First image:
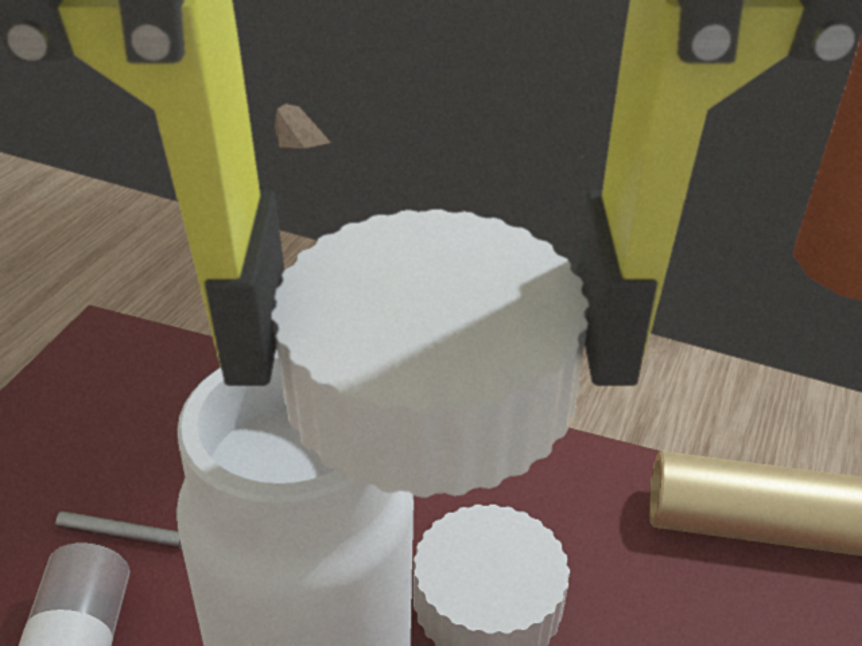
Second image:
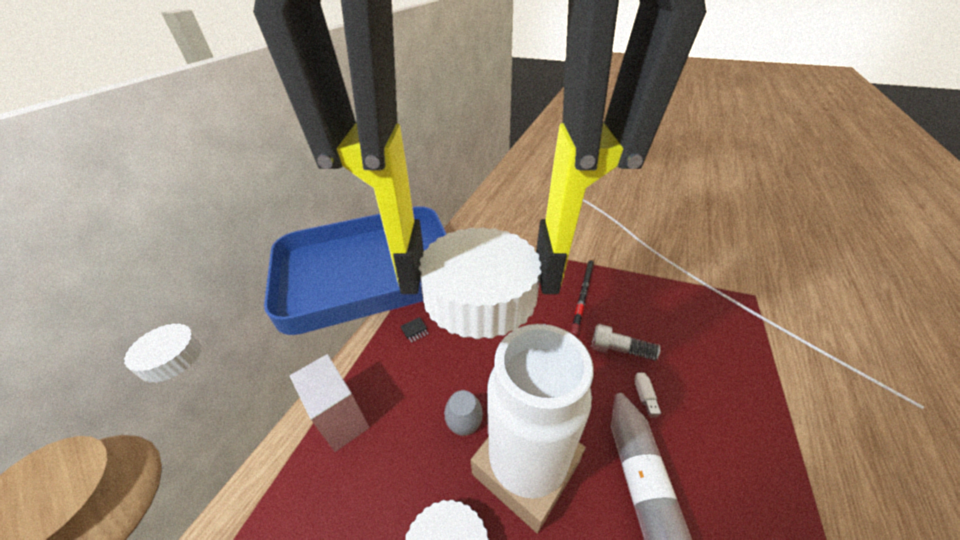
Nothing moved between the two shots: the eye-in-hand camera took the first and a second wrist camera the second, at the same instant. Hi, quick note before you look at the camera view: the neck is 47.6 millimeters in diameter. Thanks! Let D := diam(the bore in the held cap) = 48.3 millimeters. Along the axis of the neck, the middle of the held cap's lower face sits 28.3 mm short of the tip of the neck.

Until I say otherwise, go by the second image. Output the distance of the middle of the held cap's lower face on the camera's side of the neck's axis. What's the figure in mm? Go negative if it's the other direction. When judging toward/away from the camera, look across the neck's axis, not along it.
-16
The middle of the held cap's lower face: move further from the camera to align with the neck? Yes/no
No
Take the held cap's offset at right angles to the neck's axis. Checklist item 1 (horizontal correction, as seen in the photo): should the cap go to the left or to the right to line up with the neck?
Right
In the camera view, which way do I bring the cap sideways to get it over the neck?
To the right
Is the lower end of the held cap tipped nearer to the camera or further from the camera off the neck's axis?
Nearer
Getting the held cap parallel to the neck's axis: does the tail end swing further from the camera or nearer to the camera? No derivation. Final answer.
Nearer
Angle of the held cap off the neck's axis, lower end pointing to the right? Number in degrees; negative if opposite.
-1
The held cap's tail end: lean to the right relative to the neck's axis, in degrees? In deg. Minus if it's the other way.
+1
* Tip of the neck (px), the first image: [288, 415]
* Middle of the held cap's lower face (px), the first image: [430, 381]
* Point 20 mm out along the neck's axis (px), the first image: [281, 345]
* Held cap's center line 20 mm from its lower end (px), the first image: [430, 298]
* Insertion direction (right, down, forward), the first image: [-0.03, 0.78, 0.63]
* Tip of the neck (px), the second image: [543, 361]
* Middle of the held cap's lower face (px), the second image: [480, 294]
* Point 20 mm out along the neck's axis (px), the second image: [547, 336]
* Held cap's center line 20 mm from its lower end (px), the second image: [480, 261]
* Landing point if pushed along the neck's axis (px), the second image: [481, 330]
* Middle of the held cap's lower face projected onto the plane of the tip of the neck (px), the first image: [426, 484]
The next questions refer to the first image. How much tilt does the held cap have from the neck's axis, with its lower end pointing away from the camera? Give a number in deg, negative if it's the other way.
+2
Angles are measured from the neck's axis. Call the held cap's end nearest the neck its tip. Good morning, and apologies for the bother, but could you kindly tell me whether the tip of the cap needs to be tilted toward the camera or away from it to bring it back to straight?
Toward
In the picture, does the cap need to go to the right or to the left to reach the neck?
It needs to go to the left.
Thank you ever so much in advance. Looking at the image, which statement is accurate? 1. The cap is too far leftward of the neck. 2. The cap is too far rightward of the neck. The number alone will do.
2
